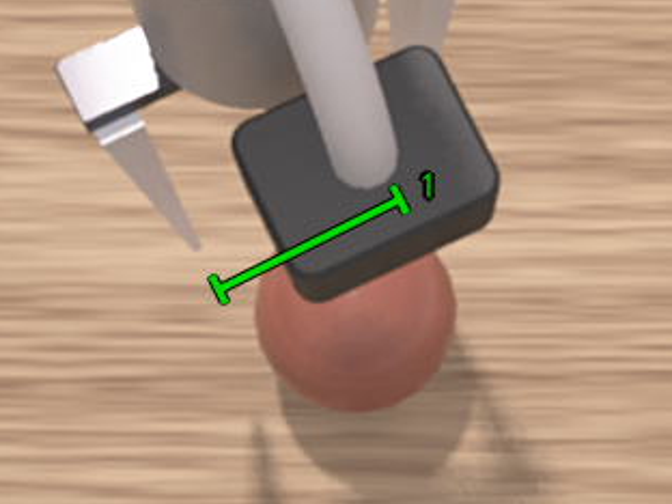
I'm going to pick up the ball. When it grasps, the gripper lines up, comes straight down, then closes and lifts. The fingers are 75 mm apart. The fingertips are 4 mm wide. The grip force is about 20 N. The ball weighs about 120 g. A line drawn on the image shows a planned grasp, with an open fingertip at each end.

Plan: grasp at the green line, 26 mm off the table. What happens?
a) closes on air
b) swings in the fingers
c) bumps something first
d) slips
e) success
d
